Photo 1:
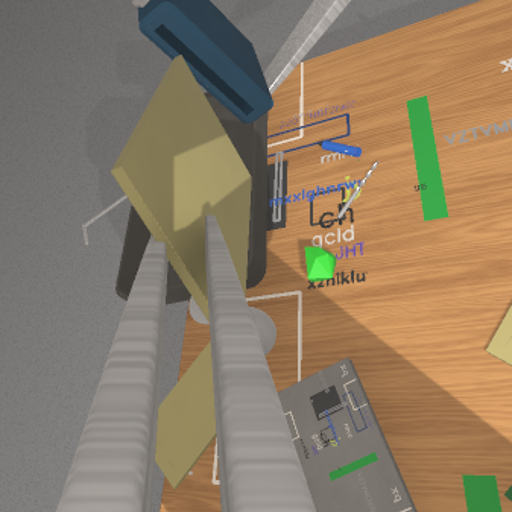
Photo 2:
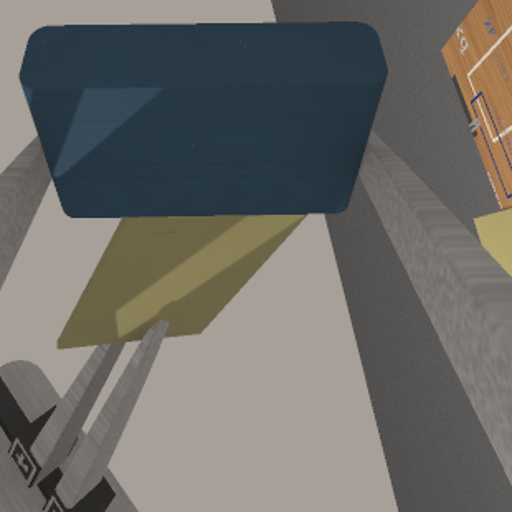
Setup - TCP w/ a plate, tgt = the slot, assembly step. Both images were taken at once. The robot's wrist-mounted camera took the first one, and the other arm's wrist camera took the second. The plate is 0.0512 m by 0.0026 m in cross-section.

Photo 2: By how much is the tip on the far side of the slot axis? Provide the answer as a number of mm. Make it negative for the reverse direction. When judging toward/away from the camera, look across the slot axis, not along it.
+4.3

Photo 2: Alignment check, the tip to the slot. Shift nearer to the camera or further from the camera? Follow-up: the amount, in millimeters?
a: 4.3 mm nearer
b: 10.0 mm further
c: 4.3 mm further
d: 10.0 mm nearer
a
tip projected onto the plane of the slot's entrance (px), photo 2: (224, 168)
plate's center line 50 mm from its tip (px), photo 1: (199, 186)
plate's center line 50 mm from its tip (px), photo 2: (164, 292)
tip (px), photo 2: (223, 211)
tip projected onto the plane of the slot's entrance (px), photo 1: (207, 86)
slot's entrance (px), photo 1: (207, 72)

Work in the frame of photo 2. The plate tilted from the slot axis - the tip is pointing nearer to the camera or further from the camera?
further

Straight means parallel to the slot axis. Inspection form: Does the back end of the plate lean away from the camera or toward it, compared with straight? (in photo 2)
The back end leans 2° toward the camera.
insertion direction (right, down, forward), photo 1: [-0.11, -0.61, 0.78]

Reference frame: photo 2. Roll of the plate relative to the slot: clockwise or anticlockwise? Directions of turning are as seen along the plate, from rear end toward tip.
clockwise

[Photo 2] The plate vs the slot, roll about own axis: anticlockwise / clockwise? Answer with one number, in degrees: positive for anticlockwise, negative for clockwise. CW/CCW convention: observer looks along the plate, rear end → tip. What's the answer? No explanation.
-12
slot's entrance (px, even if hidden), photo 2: (203, 184)
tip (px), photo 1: (214, 119)

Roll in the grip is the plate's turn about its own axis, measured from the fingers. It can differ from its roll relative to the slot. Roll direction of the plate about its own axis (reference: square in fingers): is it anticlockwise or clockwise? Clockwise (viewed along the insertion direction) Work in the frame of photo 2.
anticlockwise
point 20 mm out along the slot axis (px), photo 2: (204, 226)
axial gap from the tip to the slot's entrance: 20.0 mm

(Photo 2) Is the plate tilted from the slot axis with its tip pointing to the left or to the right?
right

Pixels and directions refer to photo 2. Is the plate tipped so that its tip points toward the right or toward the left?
Its tip points toward the right.
